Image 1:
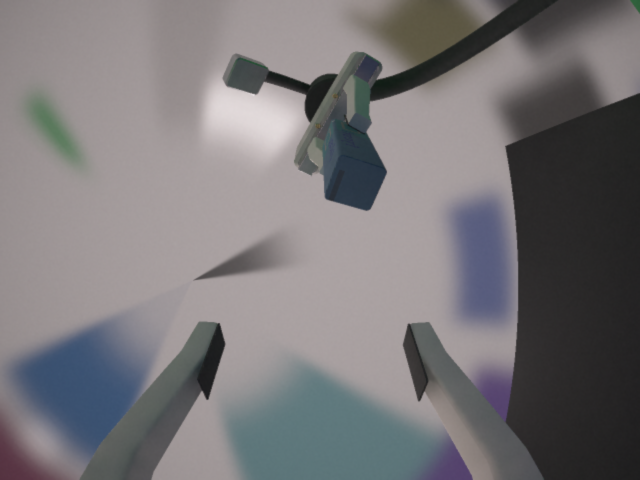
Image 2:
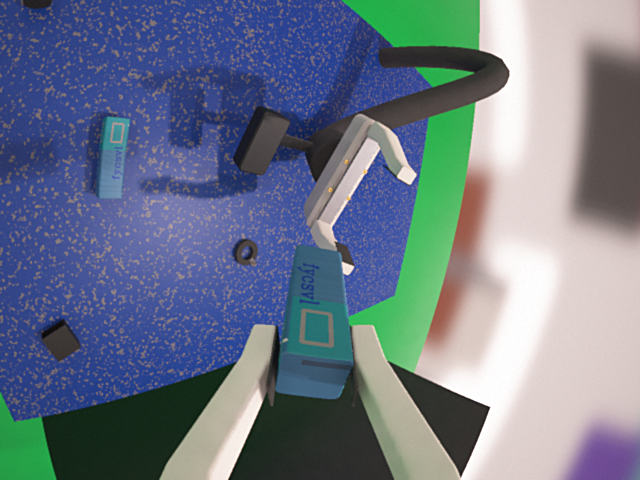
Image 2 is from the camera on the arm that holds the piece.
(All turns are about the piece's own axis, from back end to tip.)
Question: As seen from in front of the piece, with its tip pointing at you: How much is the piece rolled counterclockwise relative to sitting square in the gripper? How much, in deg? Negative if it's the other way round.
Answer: 11
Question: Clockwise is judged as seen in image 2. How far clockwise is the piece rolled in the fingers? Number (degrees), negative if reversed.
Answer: 11
